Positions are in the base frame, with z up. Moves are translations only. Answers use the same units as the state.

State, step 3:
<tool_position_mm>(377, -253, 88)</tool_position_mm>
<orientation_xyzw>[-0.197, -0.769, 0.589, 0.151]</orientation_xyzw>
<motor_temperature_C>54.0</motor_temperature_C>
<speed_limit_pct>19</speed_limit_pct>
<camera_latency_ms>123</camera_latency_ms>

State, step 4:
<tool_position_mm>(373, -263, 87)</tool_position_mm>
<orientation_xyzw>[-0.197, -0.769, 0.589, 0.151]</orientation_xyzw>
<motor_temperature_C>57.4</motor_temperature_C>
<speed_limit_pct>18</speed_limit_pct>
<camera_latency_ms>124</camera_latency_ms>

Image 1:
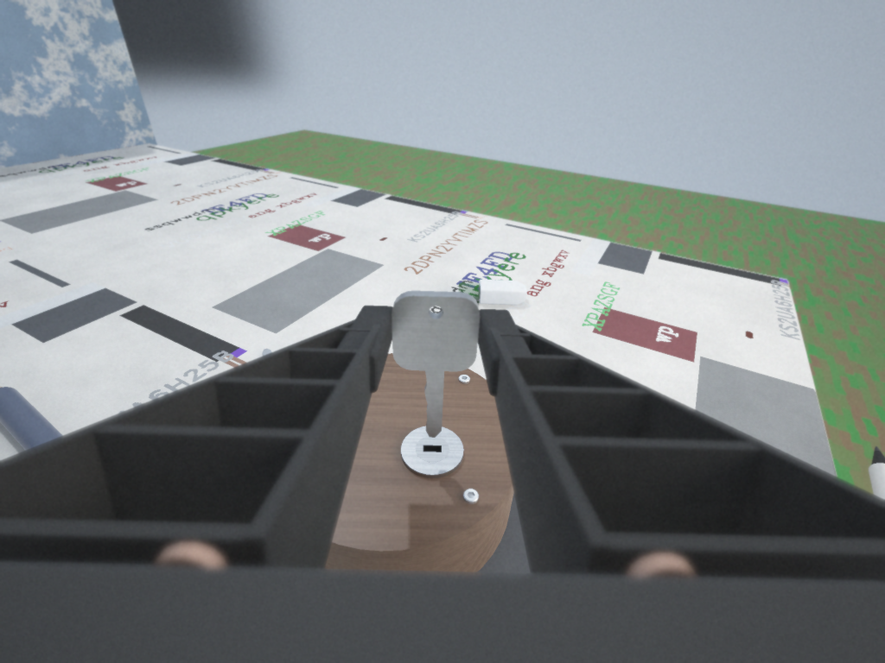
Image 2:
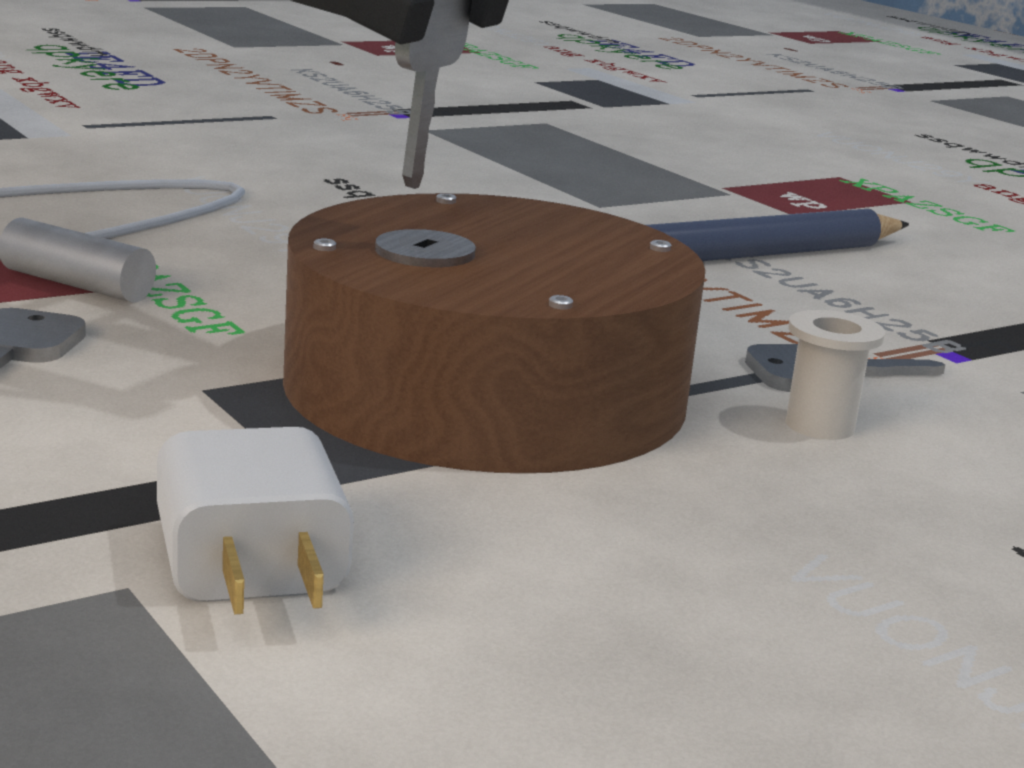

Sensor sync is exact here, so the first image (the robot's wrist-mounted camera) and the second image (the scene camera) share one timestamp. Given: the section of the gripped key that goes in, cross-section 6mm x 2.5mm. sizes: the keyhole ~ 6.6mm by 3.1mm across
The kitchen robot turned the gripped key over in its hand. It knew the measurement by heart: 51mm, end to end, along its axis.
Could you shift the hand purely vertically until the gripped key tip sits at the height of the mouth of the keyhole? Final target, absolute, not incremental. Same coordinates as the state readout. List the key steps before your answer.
Now at (373, -263, 87)
Move by (0, 0, -12)
x: 373 + 0 = 373
y: -263 + 0 = -263
z: 87 - 12 = 75
=> (373, -263, 75)
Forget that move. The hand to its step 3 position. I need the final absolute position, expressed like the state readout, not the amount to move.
(377, -253, 88)
